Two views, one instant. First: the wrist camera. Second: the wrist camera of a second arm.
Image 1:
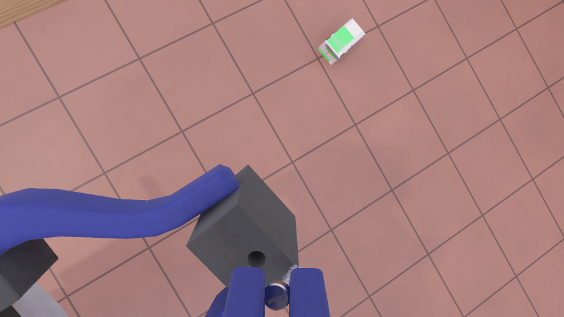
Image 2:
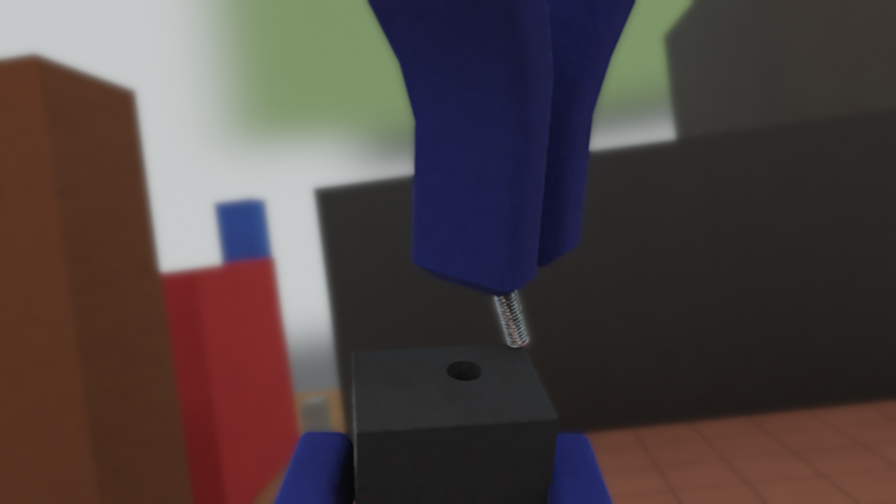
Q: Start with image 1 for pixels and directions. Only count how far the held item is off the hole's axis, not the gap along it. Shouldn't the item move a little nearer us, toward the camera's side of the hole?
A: Yes
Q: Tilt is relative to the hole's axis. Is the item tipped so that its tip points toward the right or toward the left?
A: Its tip points toward the right.
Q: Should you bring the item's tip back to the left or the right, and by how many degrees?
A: The left, 15°
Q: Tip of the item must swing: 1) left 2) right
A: 1
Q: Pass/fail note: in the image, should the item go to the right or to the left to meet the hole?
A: To the left
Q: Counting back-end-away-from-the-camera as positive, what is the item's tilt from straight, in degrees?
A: -11 degrees
